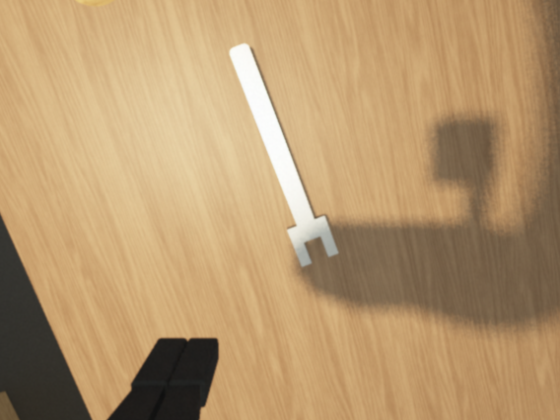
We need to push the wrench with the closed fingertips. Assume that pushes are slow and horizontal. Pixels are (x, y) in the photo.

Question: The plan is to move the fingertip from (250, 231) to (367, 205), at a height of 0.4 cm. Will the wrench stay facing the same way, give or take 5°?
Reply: No.
